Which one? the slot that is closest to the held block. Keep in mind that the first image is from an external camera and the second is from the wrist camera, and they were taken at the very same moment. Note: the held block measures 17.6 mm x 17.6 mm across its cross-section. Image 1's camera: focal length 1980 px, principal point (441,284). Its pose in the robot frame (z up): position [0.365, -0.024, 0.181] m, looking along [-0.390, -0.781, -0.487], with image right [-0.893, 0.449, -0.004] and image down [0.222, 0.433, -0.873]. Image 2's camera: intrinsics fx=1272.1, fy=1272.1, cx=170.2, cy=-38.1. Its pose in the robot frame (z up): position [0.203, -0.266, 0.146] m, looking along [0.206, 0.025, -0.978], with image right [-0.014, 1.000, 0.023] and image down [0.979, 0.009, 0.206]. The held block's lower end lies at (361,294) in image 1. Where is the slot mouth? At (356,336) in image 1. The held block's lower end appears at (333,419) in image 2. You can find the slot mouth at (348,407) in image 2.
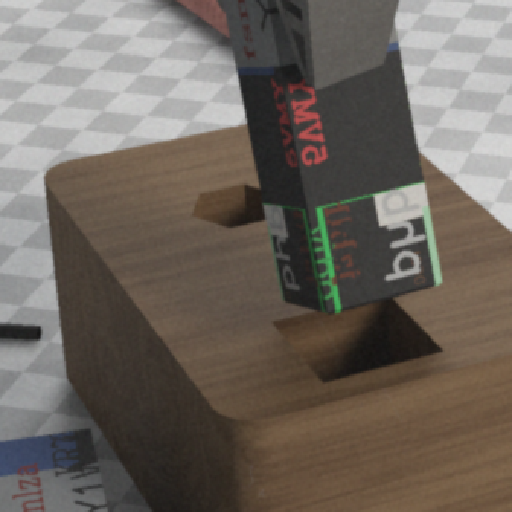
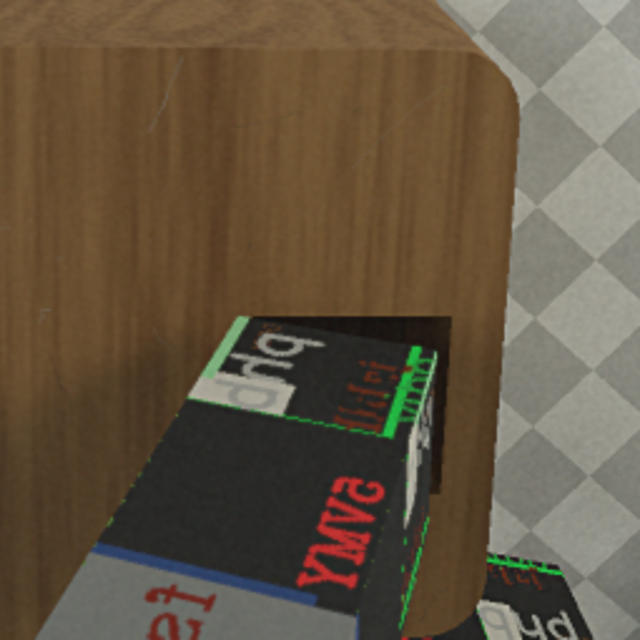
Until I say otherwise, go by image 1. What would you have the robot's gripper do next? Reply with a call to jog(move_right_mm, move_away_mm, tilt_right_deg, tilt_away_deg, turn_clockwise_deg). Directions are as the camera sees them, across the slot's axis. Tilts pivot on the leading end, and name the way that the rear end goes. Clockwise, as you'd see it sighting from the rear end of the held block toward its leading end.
jog(-0.8, -2.8, 9, -19, 1)
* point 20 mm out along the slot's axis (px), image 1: (353,210)
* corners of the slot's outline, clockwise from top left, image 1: (271,322), (387,293), (444,351), (323,383)
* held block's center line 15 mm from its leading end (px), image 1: (341,190)
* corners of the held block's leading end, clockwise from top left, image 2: (245,319), (430,351), (422,521), (243,482)
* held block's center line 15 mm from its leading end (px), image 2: (291,521)
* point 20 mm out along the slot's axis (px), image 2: (388,546)
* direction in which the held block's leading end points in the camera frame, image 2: [0.34, -0.20, 0.92]
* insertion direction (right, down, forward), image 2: [-0.02, -0.21, 0.98]
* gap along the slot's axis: 5.2 mm
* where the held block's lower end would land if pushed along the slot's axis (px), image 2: (325,388)
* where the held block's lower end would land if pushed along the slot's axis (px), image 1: (362,326)

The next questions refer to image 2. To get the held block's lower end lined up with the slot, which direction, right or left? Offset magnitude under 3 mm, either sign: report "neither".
neither

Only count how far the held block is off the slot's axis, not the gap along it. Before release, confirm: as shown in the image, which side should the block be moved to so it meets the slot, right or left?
Right

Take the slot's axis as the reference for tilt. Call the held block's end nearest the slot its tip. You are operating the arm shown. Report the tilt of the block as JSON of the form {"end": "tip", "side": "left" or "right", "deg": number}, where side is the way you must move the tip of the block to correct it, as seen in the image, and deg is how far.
{"end": "tip", "side": "left", "deg": 20}

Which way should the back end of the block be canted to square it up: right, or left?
It should be canted right.
